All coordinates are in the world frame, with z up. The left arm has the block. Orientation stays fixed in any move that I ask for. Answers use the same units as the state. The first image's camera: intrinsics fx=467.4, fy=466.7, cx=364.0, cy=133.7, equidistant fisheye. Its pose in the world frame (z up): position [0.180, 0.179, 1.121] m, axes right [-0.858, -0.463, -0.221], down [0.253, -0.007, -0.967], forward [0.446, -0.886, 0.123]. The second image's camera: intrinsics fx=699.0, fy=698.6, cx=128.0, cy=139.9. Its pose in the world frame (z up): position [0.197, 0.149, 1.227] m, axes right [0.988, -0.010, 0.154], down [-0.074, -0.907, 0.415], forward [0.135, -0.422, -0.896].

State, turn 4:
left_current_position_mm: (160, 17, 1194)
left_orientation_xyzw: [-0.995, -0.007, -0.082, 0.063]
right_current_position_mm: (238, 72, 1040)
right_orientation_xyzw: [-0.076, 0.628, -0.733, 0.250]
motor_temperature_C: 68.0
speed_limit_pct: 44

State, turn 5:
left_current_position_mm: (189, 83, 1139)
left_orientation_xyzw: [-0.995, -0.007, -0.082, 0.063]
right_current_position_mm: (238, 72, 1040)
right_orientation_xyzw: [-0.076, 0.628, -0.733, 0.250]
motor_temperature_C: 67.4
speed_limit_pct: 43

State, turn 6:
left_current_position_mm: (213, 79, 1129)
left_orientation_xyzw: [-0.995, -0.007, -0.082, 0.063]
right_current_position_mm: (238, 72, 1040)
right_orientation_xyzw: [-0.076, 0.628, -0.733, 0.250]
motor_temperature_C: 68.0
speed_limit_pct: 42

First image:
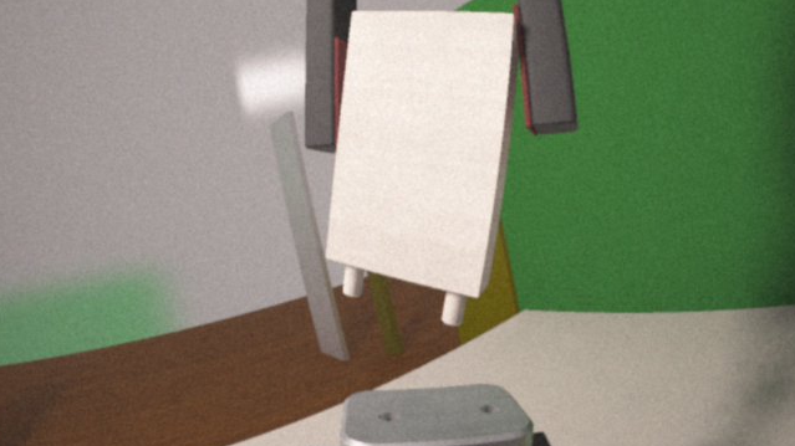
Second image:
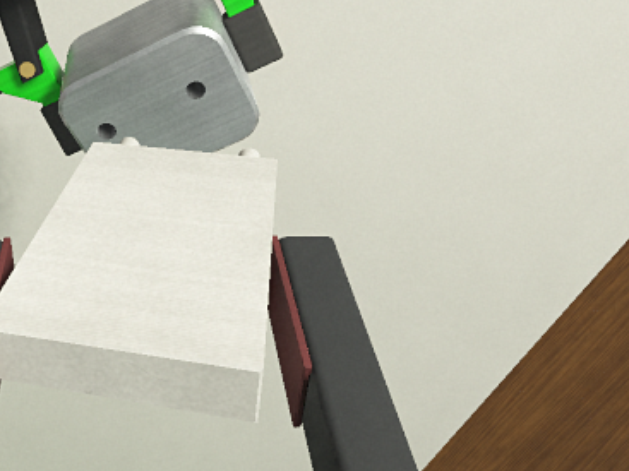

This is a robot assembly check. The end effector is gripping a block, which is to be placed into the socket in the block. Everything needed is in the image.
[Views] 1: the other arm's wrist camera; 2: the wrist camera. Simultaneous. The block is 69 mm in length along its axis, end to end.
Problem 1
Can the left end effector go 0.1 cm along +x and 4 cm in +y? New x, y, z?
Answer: (214, 119, 1129)
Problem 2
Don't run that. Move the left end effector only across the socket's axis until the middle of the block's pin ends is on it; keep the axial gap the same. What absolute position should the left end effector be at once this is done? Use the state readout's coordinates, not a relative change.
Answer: (205, 72, 1127)
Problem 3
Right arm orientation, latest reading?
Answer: [-0.076, 0.628, -0.733, 0.250]
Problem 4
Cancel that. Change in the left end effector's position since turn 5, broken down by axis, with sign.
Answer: (24, -4, -10)
